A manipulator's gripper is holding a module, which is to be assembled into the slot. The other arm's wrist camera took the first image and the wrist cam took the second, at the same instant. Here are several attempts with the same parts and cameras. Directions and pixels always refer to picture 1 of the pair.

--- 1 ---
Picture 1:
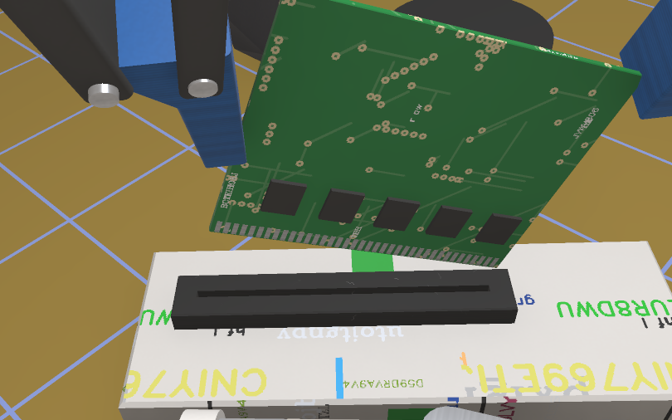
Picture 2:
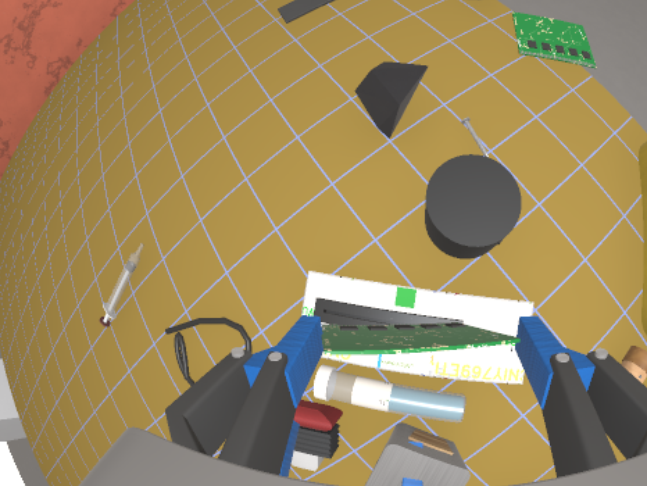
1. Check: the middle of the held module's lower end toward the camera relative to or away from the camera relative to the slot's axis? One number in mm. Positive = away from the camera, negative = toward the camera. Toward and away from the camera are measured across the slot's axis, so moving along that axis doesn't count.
-0.1
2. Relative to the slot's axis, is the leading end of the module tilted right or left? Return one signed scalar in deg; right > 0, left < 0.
-20
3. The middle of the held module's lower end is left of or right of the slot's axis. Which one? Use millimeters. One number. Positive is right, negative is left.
5.1
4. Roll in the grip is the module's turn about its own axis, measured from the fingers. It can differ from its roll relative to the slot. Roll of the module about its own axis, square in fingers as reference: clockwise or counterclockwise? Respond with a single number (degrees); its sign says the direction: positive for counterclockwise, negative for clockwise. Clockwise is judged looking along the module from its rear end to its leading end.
-1
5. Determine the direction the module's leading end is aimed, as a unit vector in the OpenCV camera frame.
[-0.31, 0.65, 0.69]

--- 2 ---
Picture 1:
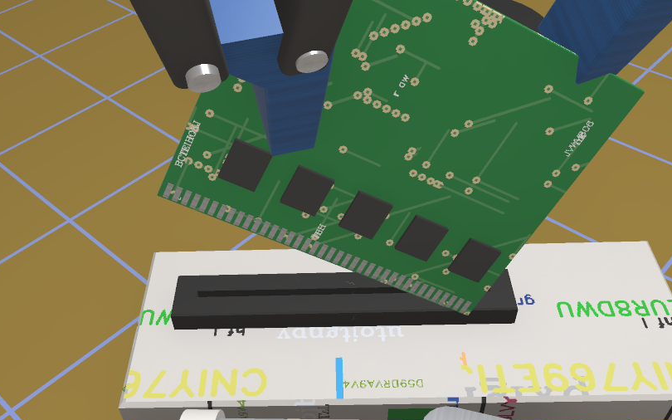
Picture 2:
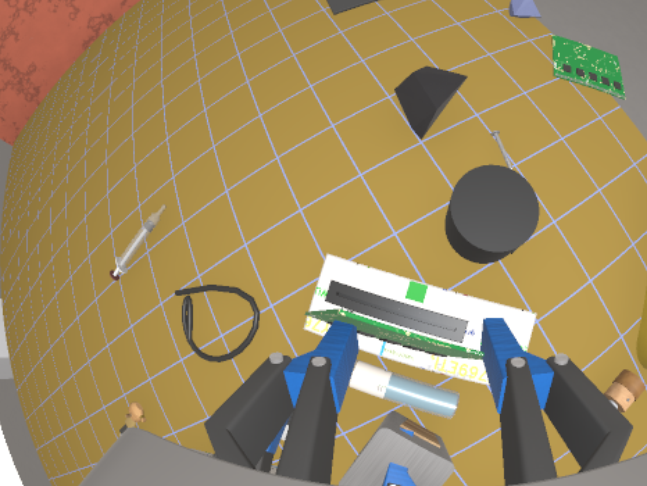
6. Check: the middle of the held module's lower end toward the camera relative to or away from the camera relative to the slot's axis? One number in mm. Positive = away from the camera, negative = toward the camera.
-14.7
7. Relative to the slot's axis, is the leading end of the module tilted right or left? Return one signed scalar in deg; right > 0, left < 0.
-29
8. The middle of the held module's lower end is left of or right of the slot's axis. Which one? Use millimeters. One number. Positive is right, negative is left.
-4.6
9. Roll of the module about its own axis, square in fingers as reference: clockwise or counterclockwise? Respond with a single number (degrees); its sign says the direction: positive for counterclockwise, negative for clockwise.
-15
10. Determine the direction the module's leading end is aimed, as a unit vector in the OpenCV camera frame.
[-0.44, 0.75, 0.50]

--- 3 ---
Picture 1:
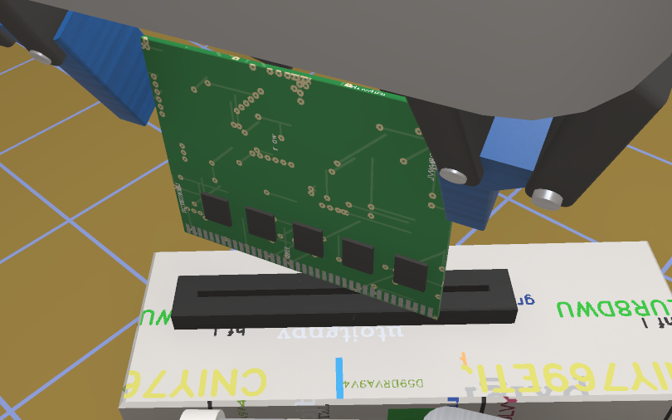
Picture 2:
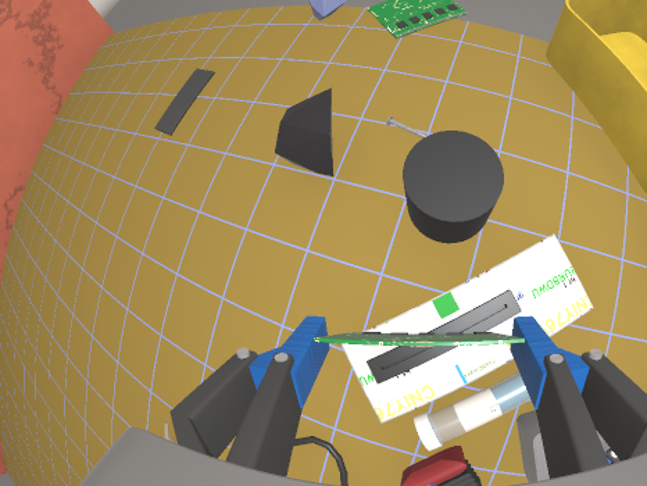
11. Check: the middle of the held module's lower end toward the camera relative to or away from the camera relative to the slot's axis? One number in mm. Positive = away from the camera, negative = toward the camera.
7.6
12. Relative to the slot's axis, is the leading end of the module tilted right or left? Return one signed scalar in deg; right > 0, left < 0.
0
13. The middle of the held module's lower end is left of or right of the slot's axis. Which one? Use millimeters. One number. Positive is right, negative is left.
-10.3
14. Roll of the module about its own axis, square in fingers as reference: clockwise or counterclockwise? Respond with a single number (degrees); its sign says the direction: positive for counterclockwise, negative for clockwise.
0
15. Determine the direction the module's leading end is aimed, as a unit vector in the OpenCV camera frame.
[0.04, 0.70, 0.71]

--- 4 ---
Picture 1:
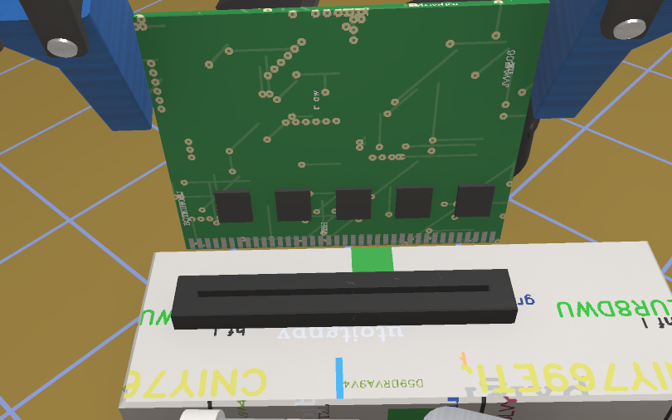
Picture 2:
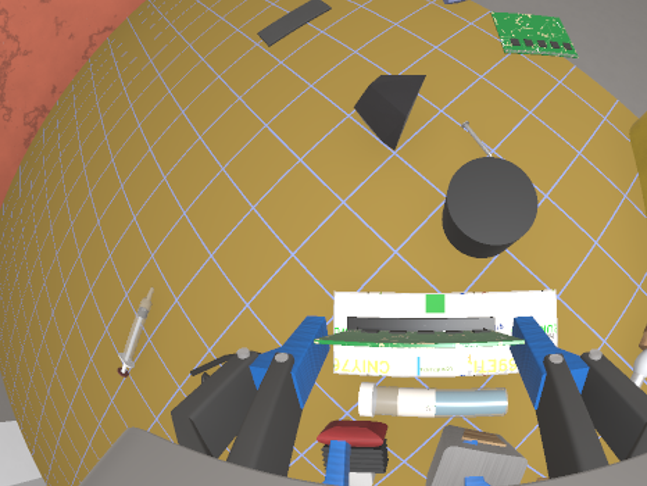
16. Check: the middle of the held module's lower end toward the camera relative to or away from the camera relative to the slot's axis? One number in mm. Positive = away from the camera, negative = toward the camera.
0.0
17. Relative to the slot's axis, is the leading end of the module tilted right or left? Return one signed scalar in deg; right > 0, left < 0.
0
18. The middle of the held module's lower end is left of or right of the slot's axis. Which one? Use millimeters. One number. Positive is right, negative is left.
0.0
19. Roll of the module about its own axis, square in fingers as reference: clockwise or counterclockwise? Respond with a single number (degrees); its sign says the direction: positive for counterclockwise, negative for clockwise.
0
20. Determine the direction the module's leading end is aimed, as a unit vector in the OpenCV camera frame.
[0.04, 0.70, 0.71]

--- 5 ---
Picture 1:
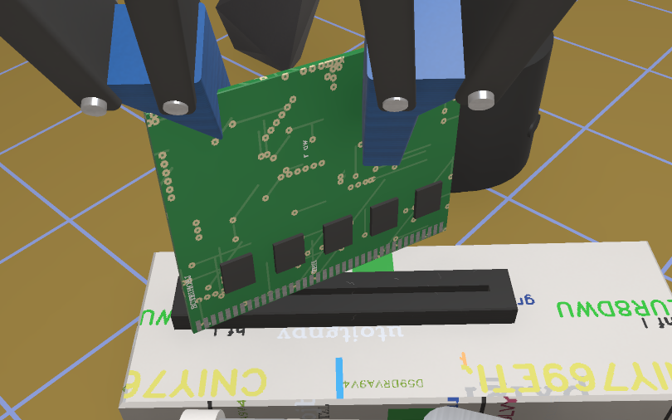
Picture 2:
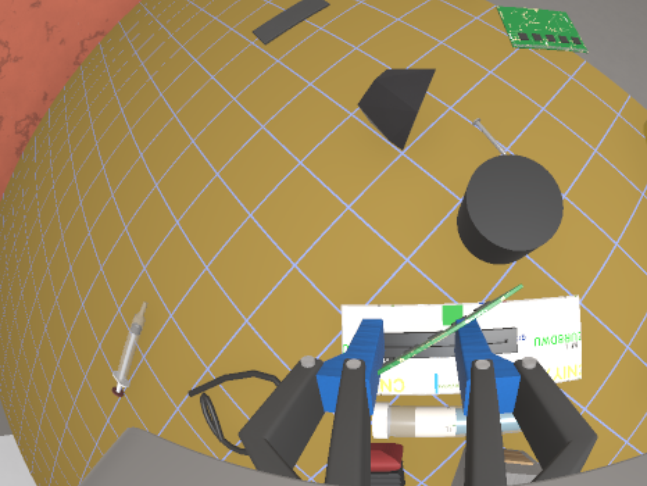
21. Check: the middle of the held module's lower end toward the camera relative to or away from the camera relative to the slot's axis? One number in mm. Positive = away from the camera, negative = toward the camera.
3.4
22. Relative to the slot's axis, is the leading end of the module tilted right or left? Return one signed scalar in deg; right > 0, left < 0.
0
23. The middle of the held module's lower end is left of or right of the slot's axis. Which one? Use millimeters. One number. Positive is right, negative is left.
-3.9
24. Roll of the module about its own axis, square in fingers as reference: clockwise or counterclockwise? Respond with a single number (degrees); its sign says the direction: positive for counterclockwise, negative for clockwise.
31
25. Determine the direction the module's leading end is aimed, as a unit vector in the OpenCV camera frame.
[0.04, 0.75, 0.66]

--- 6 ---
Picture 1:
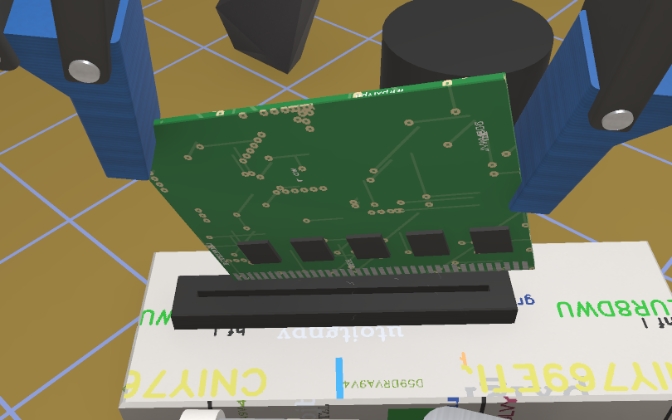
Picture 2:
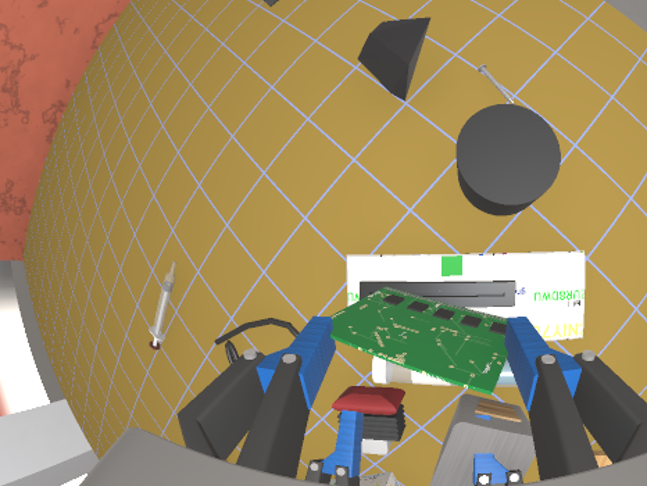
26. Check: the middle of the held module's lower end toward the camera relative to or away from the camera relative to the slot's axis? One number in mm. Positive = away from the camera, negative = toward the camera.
-3.4
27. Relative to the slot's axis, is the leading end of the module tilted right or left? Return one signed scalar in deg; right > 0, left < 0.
16
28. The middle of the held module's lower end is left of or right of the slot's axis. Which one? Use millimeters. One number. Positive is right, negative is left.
8.1
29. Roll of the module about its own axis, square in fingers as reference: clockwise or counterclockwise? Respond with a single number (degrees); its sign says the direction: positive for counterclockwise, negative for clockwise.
-7
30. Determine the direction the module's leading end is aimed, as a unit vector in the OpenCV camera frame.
[0.33, 0.52, 0.79]
